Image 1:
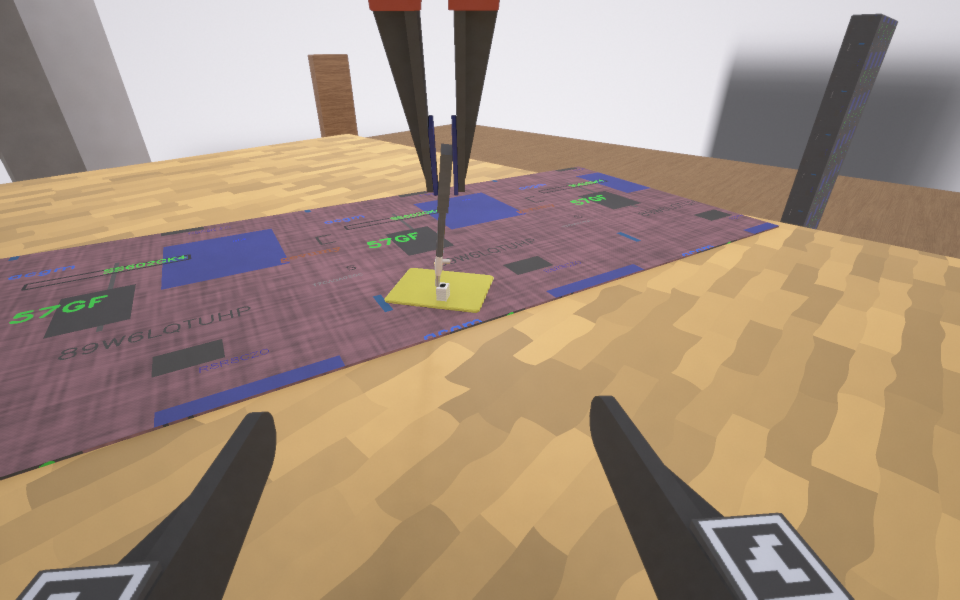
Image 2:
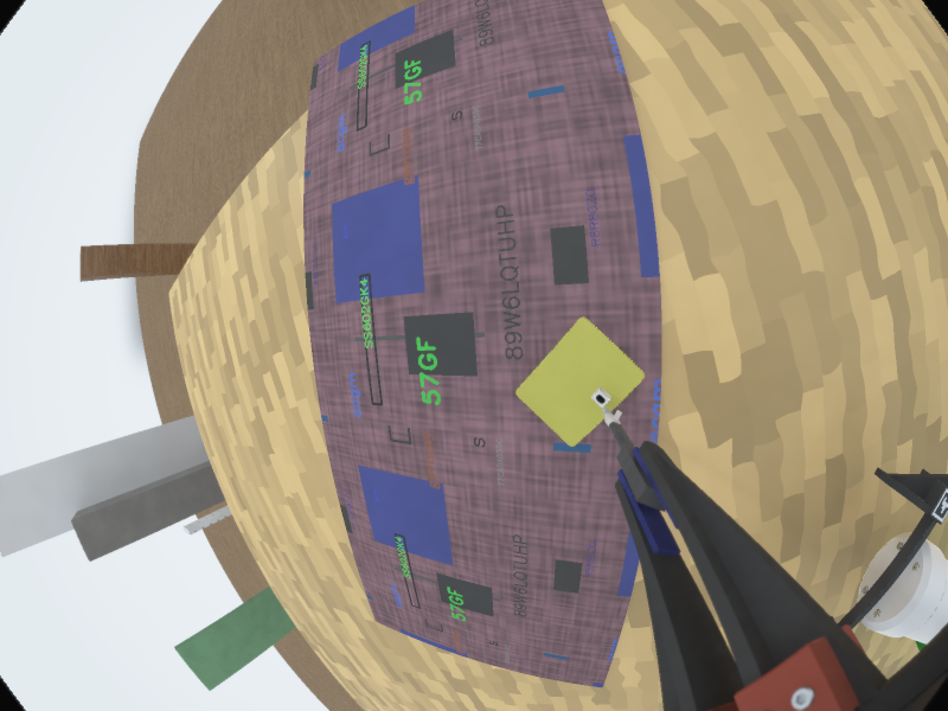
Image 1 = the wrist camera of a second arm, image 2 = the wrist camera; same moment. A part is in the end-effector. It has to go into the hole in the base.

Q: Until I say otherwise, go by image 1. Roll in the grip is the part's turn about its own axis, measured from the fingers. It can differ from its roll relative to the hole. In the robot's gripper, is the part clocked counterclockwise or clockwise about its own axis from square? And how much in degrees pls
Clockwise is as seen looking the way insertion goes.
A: Hard to tell from this view: probably between 7.0 degrees clockwise and 24.0 degrees counterclockwise. A closer look or another angle would help.
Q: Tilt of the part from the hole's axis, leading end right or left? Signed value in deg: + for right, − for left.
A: -5.4
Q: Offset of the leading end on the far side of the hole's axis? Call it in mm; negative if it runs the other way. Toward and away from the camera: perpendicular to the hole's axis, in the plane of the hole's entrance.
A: -5.2
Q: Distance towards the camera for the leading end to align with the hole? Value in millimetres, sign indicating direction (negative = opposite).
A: -5.2
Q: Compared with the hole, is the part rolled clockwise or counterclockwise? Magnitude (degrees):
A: Unclear from this view: somewhere between 5.0 degrees clockwise and 26.0 degrees counterclockwise. A closer look or another angle would help.
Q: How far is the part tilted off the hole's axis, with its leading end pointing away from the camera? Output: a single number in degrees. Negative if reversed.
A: 14.7
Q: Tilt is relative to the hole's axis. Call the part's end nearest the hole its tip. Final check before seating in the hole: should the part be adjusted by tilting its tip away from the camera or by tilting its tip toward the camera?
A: It should be adjusted by tilting its tip 14.7° toward the camera.
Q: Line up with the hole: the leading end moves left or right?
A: Right
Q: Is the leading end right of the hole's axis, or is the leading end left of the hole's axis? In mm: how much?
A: 3.3 mm left
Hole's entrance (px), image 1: (442, 285)
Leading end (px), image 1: (437, 284)
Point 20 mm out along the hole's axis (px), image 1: (441, 255)
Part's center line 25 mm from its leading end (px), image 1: (439, 251)
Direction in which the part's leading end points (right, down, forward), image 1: [-0.12, 0.72, 0.69]
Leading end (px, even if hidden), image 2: (606, 410)
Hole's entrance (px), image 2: (600, 399)
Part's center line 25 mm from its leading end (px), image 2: (616, 428)
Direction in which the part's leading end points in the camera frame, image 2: [0.16, -0.17, 0.97]
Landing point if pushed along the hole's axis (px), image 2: (606, 408)
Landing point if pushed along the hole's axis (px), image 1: (437, 289)
